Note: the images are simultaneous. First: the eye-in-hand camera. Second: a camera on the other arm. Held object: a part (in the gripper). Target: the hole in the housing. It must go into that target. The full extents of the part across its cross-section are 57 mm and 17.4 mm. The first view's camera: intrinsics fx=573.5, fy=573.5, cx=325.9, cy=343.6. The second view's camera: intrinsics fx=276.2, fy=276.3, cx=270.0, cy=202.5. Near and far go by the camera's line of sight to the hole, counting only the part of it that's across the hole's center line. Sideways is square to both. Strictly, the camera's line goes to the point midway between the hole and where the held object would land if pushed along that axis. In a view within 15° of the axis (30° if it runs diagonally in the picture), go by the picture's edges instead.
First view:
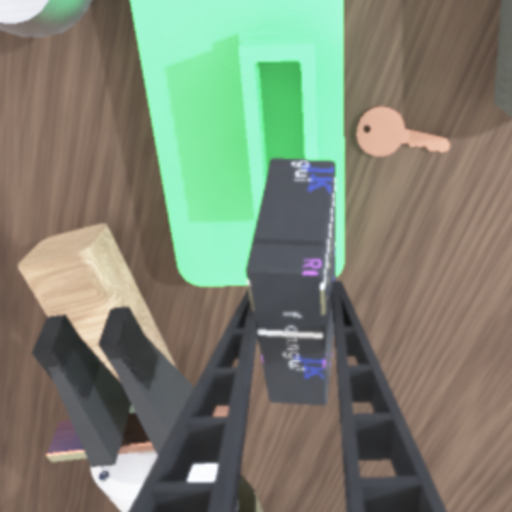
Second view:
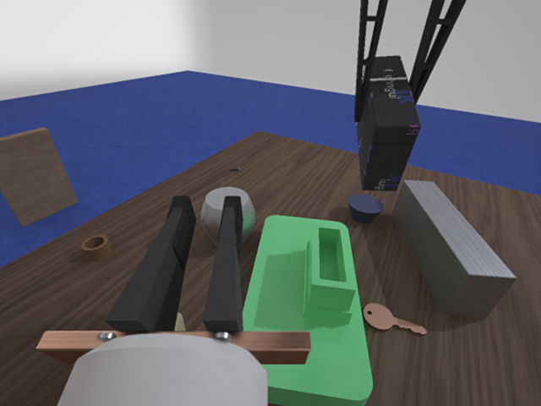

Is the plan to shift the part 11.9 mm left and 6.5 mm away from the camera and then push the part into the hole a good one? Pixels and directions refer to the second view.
No. Swing the part's back end 21 degrees away from the camera, pivoting on its leading end. Then make that move, and push it straight in.
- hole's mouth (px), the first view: (282, 138)
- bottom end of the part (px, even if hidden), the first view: (307, 239)
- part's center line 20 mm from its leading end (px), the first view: (300, 289)
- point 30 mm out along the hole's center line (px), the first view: (279, 157)
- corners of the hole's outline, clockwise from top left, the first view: (254, 61), (301, 60), (307, 204), (265, 206)
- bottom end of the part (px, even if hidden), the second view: (374, 152)
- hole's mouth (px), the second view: (331, 251)
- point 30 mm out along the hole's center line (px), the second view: (337, 220)
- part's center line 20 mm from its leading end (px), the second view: (380, 123)
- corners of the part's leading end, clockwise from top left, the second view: (356, 122), (383, 121), (395, 190), (362, 190)
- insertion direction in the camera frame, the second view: [-0.04, 0.83, 0.55]
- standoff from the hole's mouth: 86.8 mm
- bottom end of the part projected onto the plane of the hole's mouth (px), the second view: (345, 261)
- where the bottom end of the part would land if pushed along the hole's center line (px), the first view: (307, 159)

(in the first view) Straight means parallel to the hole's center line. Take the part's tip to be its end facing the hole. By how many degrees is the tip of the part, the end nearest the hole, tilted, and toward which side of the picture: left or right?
6° to the right
